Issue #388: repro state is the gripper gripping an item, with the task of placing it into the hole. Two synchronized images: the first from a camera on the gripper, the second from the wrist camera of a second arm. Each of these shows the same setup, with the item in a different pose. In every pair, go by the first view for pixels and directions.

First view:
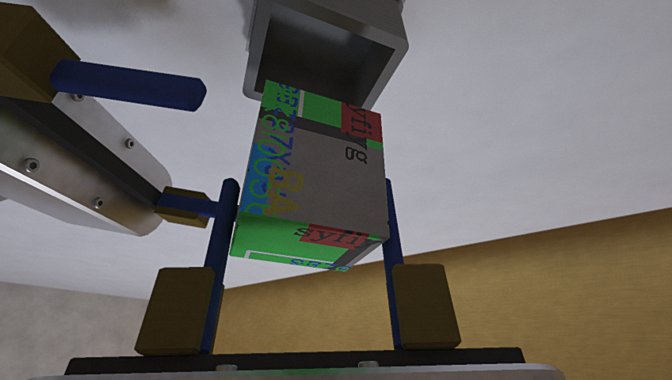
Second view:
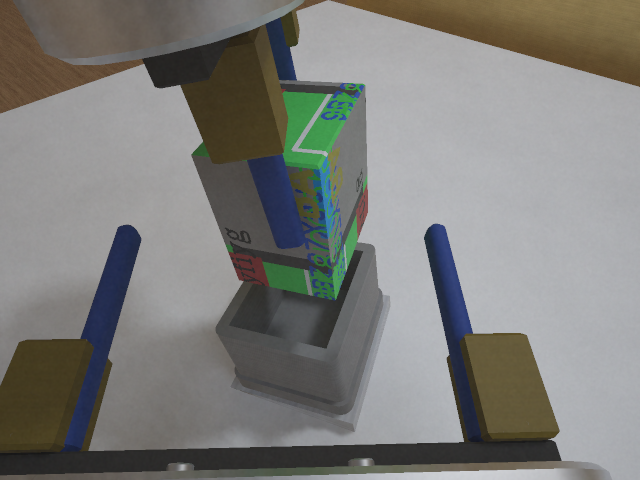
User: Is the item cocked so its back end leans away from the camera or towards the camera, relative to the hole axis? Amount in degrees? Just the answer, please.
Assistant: away, 3°
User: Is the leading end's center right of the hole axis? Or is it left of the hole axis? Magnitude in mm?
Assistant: left, 2.7 mm

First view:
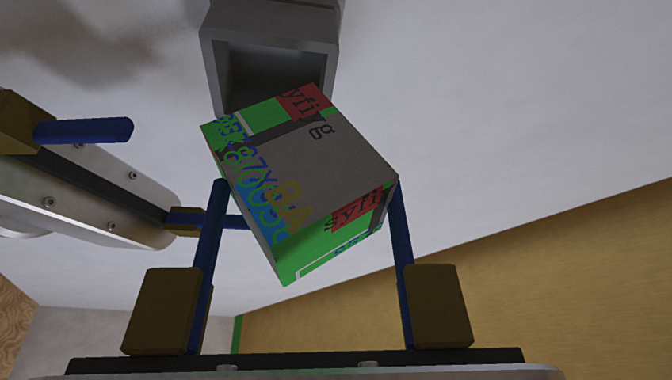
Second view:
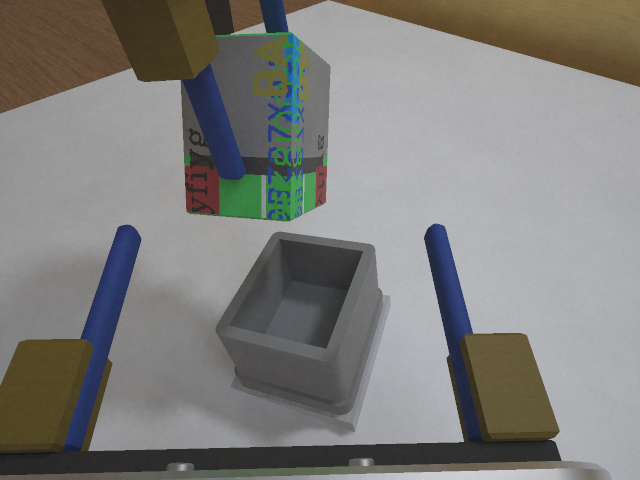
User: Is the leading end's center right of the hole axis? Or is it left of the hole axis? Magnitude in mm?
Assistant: right, 0.7 mm

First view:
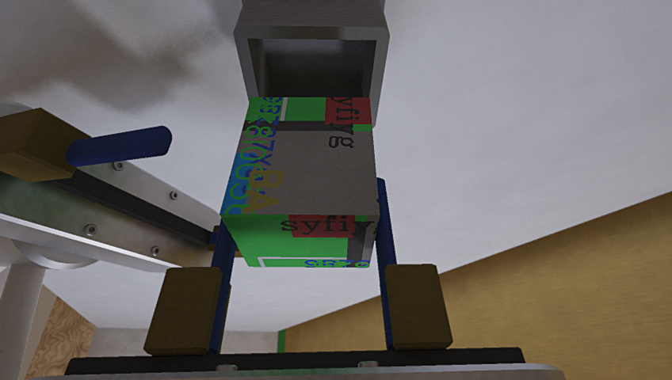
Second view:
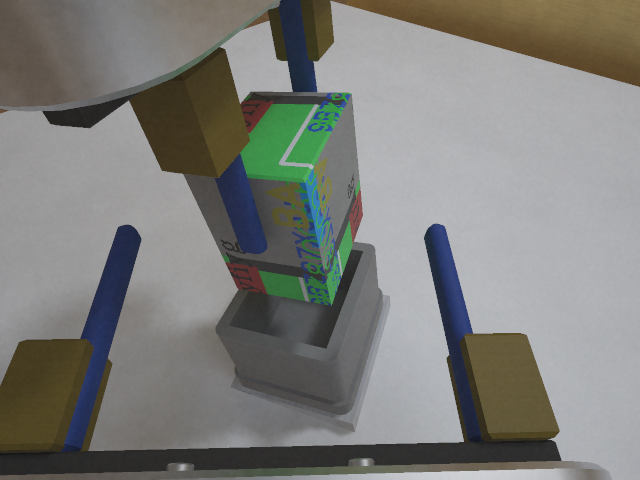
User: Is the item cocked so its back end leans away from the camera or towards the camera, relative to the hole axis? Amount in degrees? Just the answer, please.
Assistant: away, 1°
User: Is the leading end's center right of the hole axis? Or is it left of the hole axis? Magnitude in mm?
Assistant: right, 0.2 mm

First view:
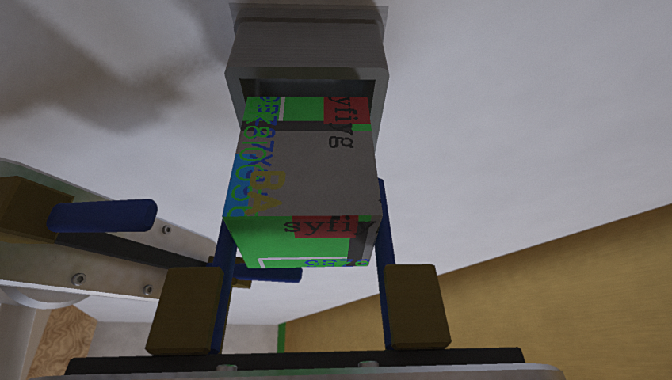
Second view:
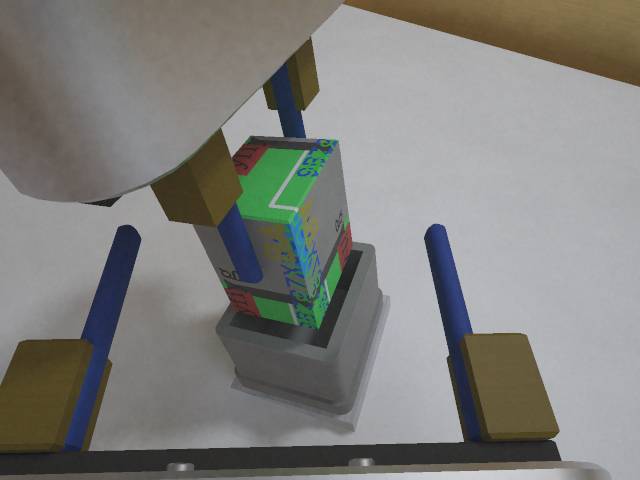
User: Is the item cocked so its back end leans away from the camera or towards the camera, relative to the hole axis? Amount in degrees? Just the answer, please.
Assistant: 0°
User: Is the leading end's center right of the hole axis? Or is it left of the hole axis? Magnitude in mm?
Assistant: 0.0 mm

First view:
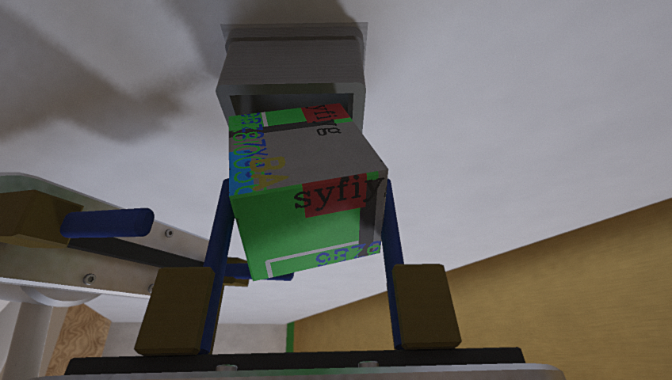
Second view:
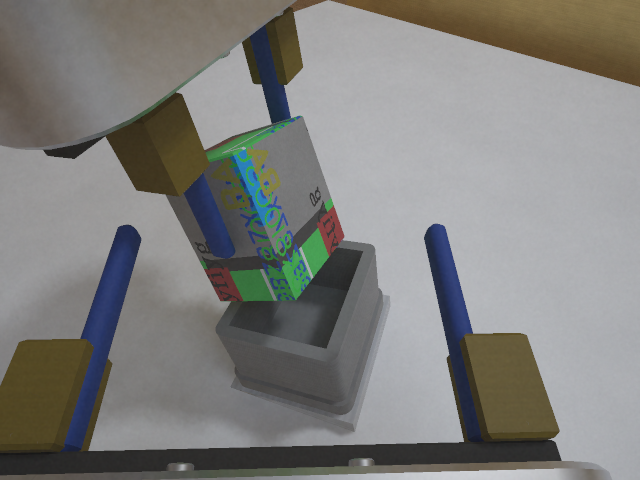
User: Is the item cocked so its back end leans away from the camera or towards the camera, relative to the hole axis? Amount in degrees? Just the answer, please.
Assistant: towards, 19°
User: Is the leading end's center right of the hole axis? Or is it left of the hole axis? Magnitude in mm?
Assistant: left, 2.5 mm

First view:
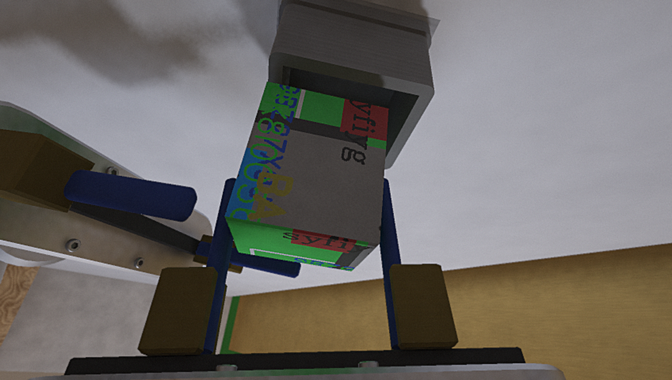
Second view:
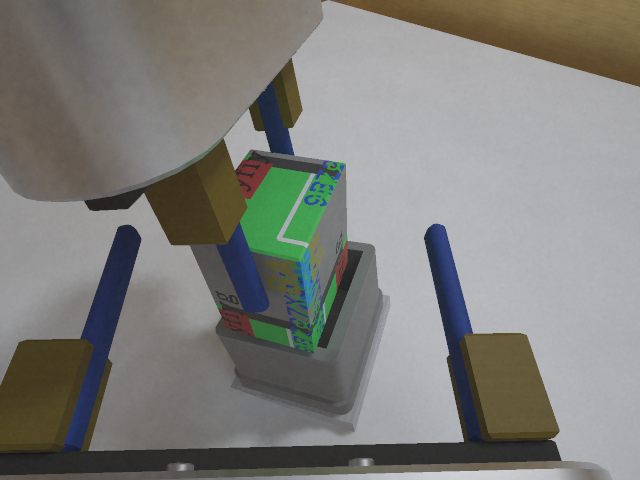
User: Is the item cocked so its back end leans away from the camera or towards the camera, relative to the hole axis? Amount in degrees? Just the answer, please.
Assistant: away, 6°
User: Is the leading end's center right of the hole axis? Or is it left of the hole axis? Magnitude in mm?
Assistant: left, 8.2 mm
